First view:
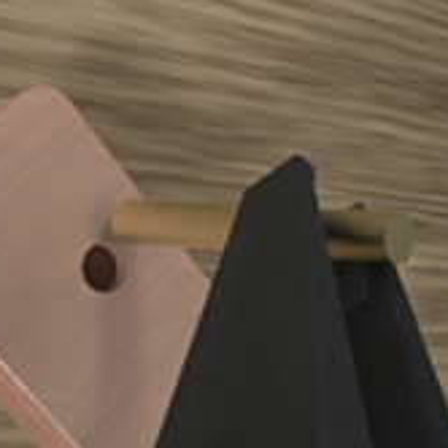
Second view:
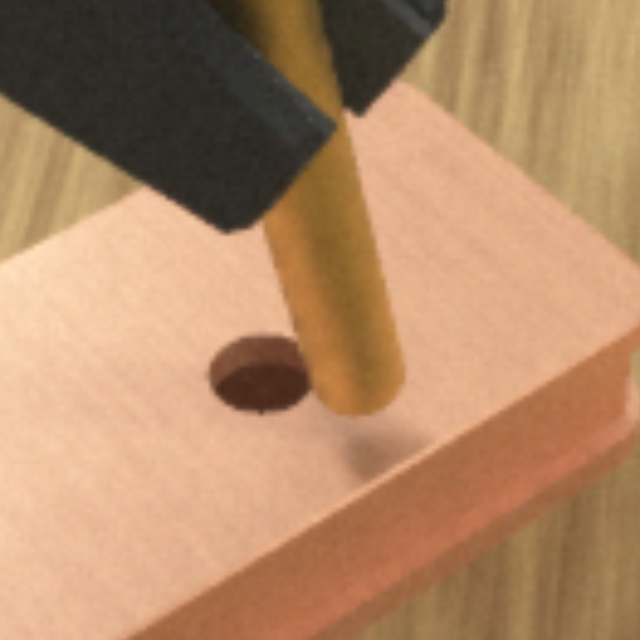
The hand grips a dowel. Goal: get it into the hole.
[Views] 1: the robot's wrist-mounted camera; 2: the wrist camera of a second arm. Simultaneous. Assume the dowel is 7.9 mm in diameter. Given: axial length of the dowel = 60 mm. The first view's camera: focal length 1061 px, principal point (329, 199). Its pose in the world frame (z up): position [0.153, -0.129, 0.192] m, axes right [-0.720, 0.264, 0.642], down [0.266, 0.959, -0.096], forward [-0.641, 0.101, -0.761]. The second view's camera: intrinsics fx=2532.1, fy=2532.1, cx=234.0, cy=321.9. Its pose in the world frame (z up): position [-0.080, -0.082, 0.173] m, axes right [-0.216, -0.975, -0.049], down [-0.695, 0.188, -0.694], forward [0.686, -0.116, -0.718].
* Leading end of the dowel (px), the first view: (128, 221)
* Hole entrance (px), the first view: (104, 267)
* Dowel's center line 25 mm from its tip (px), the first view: (228, 227)
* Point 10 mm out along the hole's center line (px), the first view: (132, 265)
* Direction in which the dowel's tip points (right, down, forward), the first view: [-0.79, -0.03, 0.62]
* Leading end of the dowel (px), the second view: (358, 374)
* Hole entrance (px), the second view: (262, 373)
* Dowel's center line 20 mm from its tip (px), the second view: (320, 238)
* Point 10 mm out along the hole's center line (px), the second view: (257, 289)
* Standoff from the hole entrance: 3.6 mm
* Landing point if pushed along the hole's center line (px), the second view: (358, 404)
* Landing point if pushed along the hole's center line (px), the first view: (119, 223)

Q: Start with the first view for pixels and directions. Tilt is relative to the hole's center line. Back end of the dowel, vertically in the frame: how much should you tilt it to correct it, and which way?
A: 8°, up

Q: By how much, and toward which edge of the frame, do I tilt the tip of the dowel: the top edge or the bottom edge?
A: 8° toward the bottom edge

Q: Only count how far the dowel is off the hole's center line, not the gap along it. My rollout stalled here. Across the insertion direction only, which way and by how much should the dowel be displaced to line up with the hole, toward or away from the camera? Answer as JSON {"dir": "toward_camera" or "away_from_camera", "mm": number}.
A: {"dir": "toward_camera", "mm": 4.1}

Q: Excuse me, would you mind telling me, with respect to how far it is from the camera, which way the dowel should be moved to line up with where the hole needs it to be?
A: Nearer the camera

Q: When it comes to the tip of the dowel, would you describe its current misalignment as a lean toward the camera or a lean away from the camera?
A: Toward

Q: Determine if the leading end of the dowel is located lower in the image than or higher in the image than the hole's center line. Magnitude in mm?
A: Higher, 7.7 mm

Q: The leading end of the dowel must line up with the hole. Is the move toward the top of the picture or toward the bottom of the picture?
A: Down
